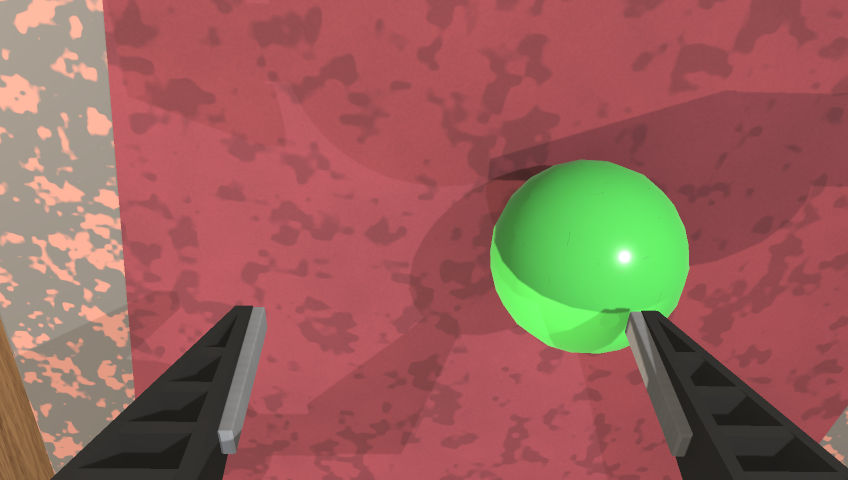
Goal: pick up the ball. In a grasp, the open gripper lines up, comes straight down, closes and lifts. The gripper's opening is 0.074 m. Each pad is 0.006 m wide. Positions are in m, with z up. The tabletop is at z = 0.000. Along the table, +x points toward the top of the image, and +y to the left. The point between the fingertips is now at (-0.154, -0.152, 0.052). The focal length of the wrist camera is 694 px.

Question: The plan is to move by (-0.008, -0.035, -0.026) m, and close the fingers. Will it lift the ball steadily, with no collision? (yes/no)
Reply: yes

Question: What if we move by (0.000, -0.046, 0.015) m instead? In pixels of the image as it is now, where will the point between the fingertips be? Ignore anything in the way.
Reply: (696, 370)
